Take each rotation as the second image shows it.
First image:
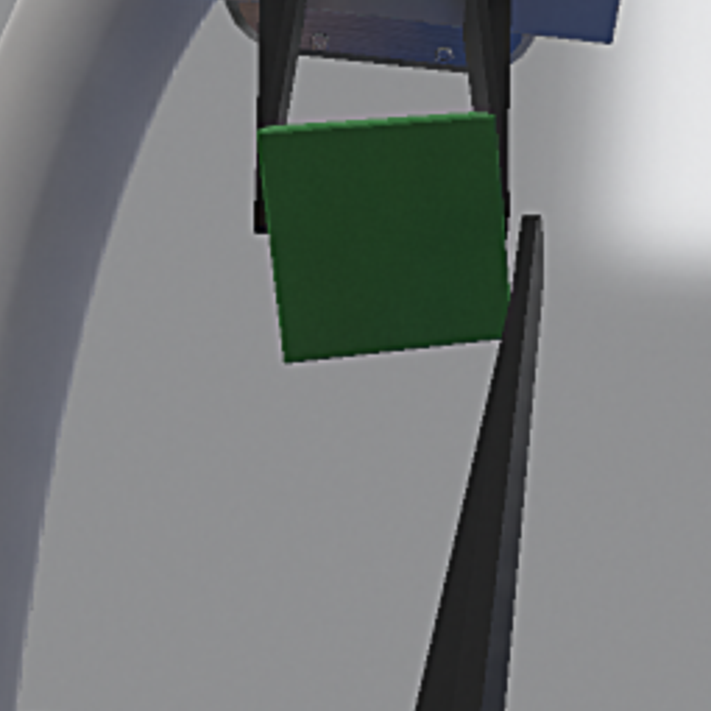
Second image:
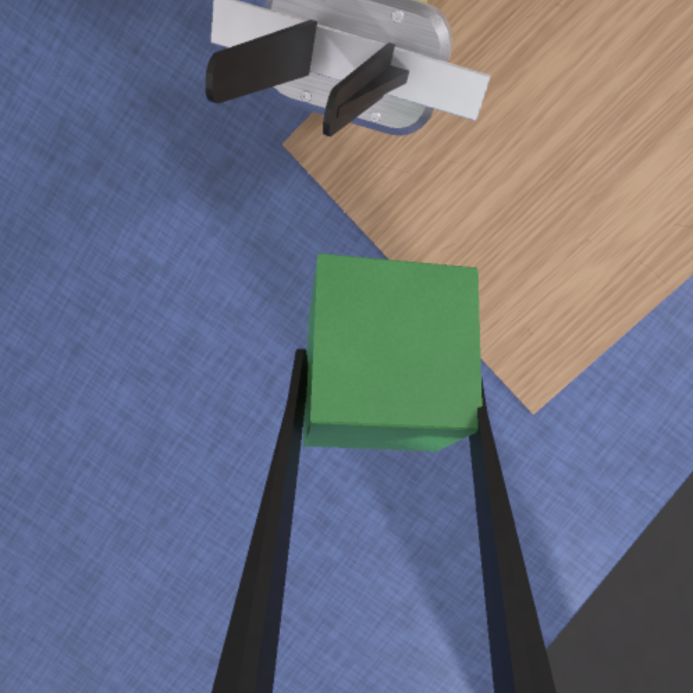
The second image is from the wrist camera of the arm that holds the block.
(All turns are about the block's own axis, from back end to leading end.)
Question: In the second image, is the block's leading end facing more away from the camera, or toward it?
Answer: Away
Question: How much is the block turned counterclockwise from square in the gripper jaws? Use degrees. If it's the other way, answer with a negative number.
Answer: -10
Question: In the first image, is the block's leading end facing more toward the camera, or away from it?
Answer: Toward
